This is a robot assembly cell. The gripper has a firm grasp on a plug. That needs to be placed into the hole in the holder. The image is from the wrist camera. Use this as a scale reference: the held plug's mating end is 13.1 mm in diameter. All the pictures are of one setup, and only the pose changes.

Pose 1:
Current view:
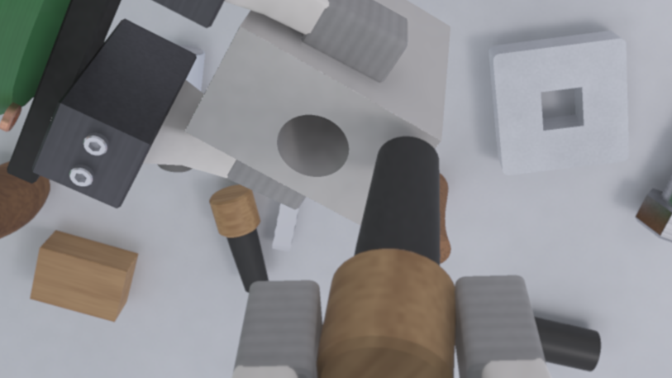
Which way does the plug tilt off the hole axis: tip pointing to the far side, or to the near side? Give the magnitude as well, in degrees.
7.3° to the near side

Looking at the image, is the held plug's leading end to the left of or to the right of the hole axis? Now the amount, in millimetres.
17.1 mm right

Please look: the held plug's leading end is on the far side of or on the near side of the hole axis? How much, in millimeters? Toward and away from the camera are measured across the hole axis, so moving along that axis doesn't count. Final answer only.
4.7 mm to the near side

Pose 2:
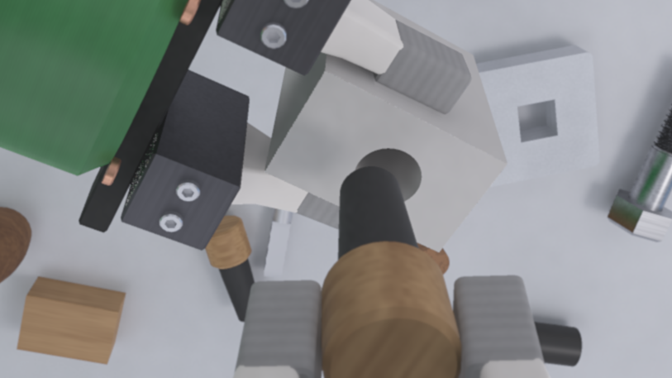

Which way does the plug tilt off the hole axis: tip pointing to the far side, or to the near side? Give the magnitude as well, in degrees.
4.2° to the far side

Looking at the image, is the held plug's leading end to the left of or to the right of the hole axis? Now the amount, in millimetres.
3.4 mm left

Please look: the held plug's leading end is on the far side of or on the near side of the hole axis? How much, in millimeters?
3.9 mm to the near side

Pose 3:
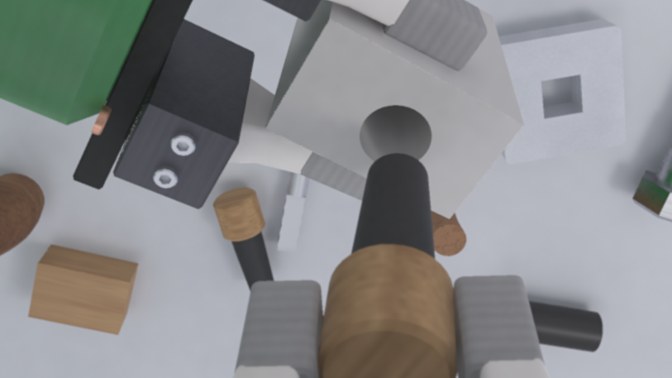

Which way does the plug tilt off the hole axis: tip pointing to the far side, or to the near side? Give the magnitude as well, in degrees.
0.0°

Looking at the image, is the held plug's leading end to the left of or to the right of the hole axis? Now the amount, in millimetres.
0.4 mm right

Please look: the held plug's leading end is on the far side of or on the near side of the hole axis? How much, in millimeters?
4.3 mm to the far side

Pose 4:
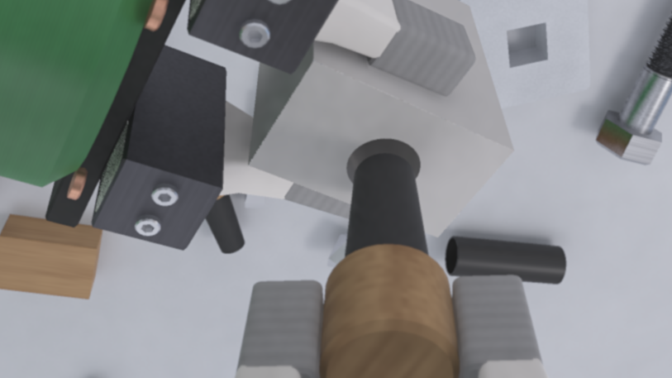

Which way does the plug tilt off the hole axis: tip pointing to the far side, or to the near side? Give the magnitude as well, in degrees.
8.2° to the far side

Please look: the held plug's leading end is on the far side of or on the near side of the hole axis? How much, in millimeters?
1.5 mm to the far side

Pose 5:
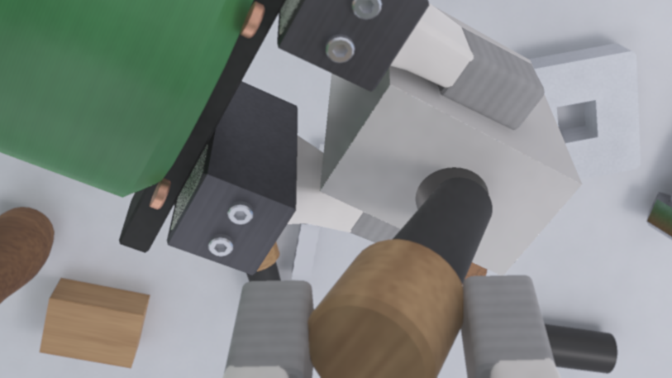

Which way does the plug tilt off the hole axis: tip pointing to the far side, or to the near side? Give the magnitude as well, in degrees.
12.0° to the far side

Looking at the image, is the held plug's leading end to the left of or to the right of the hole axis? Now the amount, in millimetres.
1.7 mm right

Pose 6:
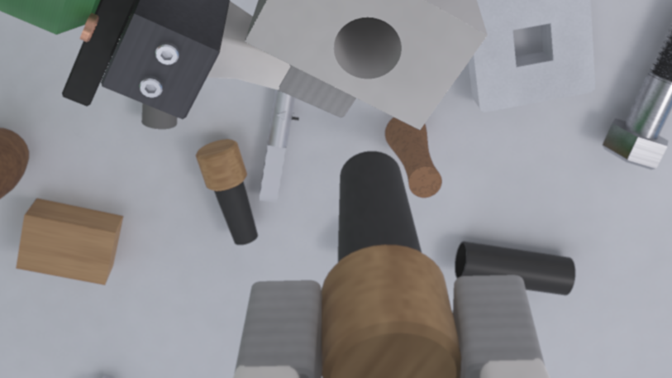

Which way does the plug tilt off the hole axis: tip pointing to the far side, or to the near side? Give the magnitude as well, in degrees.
0.2° to the far side

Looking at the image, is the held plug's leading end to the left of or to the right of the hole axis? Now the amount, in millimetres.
0.6 mm right

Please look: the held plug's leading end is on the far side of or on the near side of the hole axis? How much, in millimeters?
13.4 mm to the far side

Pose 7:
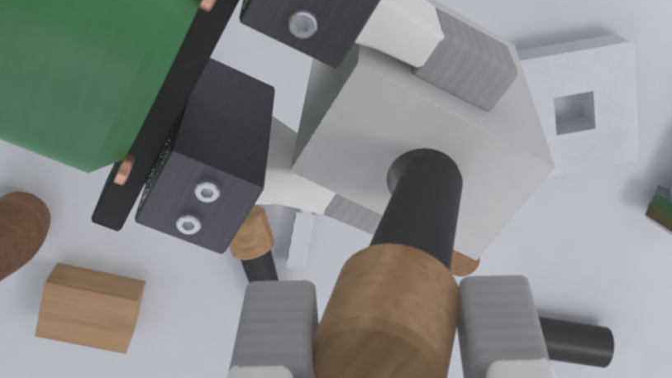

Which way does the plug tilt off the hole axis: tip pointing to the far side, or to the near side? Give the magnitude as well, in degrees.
1.1° to the far side

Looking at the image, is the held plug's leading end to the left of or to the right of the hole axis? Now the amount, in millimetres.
1.5 mm right

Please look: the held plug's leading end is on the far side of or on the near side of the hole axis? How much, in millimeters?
0.5 mm to the near side
